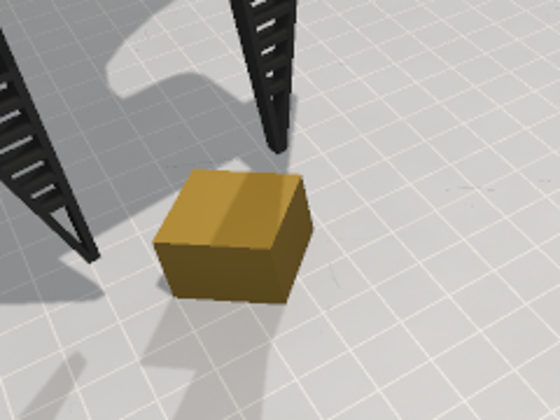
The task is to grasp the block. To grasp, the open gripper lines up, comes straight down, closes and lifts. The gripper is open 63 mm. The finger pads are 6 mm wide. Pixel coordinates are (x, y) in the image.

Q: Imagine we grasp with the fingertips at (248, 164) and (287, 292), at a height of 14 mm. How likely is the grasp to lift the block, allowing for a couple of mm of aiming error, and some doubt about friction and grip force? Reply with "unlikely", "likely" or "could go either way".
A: could go either way
